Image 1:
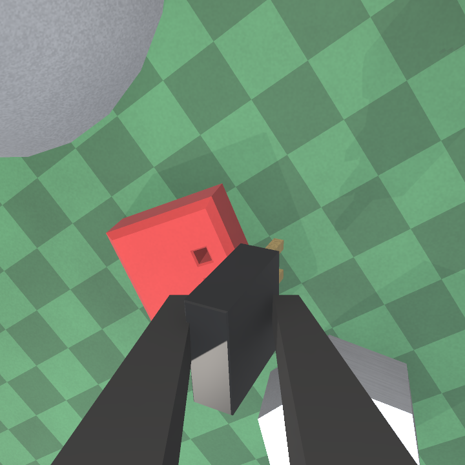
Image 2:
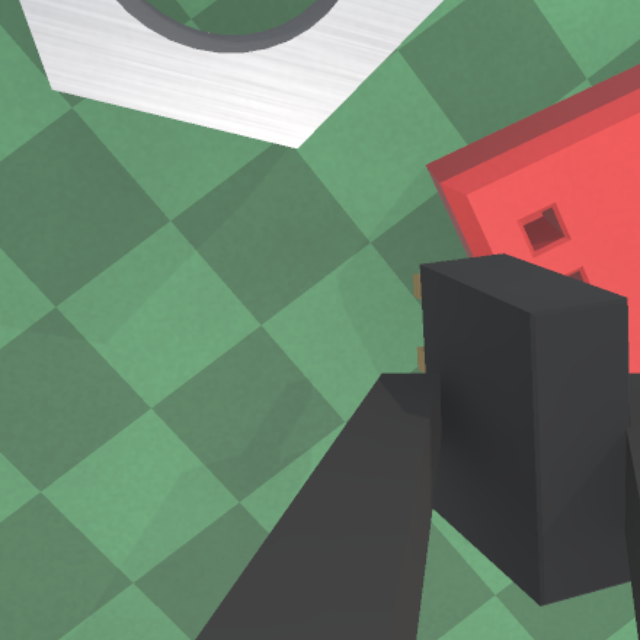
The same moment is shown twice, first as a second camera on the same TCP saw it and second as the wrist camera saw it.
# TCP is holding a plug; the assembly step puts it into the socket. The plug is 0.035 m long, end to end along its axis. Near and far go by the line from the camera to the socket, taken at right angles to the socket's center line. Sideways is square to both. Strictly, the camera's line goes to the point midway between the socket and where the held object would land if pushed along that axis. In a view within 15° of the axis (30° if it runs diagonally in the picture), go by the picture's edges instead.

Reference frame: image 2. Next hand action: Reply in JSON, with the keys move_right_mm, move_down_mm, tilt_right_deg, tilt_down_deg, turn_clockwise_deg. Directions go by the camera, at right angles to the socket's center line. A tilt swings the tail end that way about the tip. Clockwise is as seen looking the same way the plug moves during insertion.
{"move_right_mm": 16.3, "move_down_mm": -5.6, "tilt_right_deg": -14, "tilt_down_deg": 5, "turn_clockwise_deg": -23}

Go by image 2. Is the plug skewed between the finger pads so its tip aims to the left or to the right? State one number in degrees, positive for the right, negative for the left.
-26.6
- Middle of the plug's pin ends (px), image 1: (278, 272)
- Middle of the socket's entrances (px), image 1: (214, 284)
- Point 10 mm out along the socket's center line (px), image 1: (203, 303)
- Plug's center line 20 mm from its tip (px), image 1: (242, 318)
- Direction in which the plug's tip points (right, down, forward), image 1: [0.45, -0.43, 0.78]
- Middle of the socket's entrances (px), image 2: (571, 293)
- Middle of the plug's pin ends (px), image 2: (427, 356)
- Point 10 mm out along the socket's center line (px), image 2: (596, 321)
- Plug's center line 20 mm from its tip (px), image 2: (508, 406)
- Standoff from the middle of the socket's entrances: 0.0012 m
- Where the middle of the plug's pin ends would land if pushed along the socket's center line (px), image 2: (426, 352)
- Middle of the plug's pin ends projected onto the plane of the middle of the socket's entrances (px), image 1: (279, 270)
